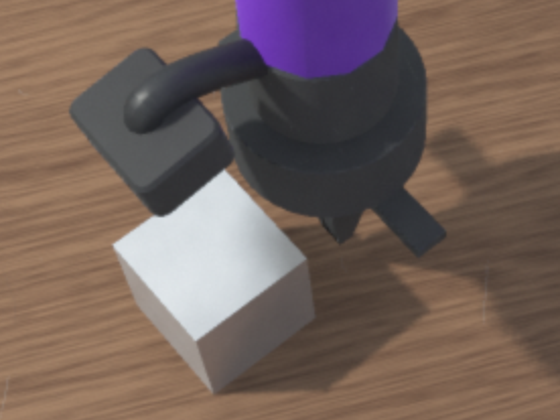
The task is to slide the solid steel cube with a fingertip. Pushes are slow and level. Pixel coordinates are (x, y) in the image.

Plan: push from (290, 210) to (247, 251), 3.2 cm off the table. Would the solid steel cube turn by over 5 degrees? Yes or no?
No
